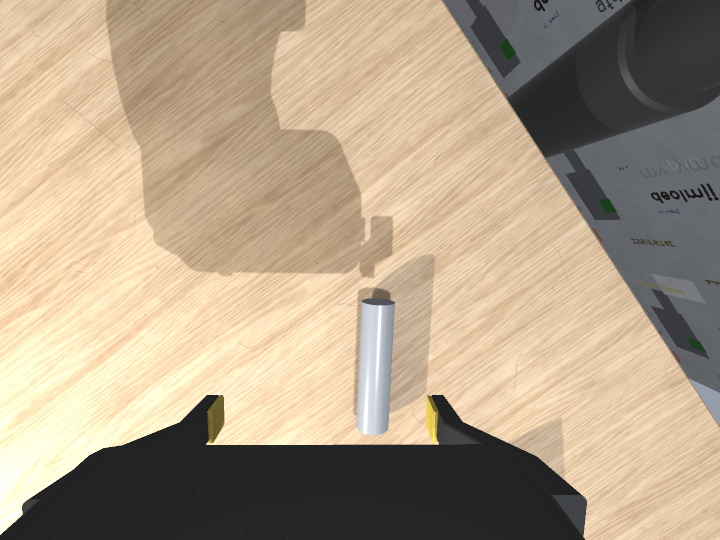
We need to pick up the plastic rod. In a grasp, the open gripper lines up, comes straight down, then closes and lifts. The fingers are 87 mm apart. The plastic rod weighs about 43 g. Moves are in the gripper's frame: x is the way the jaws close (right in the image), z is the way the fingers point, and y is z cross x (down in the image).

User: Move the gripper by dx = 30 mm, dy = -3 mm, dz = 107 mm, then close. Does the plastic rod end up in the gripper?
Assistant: No
